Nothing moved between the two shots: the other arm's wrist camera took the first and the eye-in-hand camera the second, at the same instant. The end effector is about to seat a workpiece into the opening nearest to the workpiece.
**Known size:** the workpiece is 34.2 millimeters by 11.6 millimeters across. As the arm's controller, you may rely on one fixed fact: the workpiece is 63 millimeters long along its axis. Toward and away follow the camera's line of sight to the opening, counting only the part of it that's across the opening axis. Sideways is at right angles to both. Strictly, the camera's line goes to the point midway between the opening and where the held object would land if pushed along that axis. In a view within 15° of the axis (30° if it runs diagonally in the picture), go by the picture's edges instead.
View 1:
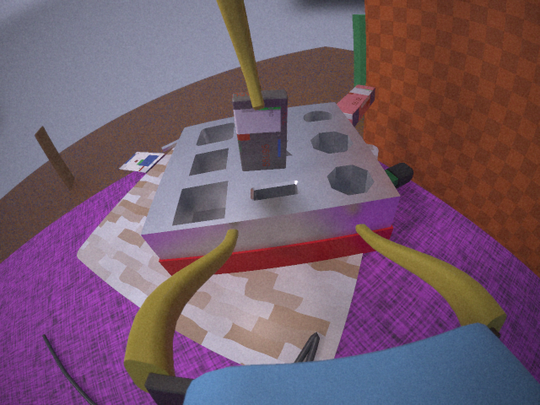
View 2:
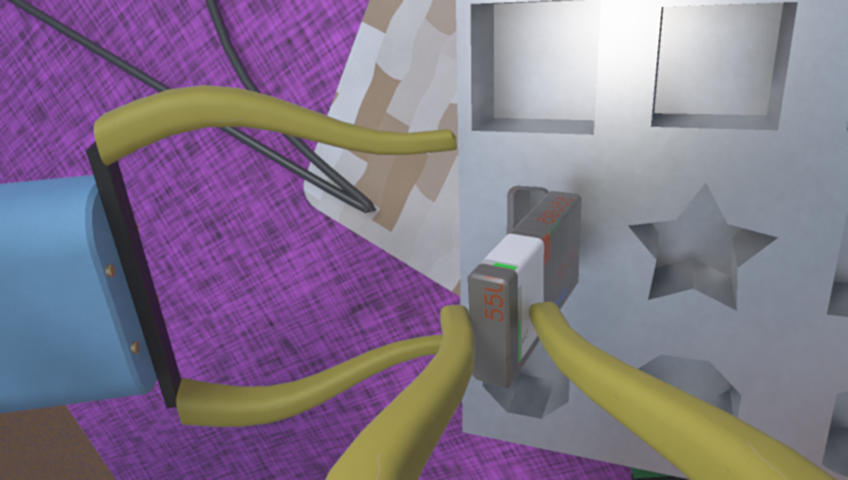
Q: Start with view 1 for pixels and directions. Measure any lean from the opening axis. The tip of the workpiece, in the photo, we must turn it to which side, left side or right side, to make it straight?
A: right
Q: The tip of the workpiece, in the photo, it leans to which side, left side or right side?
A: left
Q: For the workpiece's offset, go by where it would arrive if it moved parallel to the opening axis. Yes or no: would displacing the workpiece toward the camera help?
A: Yes
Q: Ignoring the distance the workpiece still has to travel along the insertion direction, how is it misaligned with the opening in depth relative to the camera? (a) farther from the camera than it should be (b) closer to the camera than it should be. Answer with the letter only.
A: a
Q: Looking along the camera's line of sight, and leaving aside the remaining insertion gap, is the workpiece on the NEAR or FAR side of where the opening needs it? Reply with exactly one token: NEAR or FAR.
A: FAR
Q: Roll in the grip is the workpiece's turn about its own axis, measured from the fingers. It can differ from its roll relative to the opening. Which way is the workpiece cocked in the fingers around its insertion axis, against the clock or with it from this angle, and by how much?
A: Against the clock, 3°
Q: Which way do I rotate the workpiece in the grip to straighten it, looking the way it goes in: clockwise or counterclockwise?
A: clockwise
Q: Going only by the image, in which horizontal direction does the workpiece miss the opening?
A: Leftward
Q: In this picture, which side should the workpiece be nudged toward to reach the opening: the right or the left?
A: It should be nudged toward the right.
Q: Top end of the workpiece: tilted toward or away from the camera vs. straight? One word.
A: toward
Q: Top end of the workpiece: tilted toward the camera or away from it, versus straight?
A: Toward
